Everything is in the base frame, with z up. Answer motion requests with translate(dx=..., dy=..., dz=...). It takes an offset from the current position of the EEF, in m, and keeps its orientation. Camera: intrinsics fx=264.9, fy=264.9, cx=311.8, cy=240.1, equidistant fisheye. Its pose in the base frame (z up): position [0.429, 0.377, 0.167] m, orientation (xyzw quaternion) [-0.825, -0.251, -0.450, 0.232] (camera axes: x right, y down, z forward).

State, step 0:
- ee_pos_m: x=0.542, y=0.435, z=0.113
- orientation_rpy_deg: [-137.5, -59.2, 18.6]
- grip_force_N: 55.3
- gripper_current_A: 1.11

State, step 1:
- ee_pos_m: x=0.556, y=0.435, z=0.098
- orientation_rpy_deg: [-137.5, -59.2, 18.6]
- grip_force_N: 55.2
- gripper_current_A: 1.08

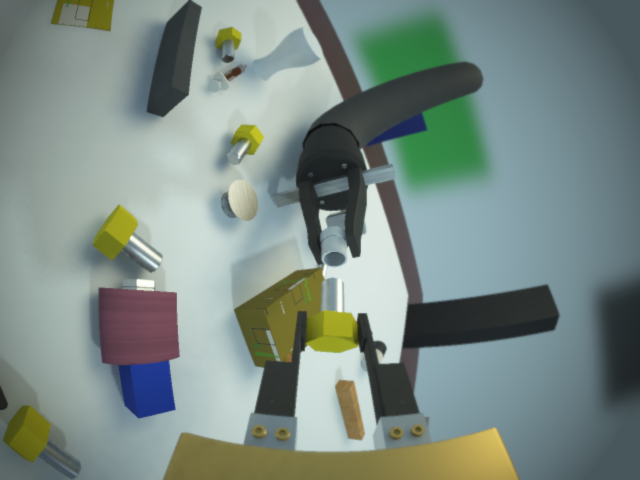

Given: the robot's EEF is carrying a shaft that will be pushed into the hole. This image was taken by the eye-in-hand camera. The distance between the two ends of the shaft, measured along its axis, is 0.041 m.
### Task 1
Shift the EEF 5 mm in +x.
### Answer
translate(dx=0.005, dy=0.000, dz=0.000)
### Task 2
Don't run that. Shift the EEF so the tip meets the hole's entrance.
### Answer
translate(dx=0.008, dy=0.025, dz=-0.007)
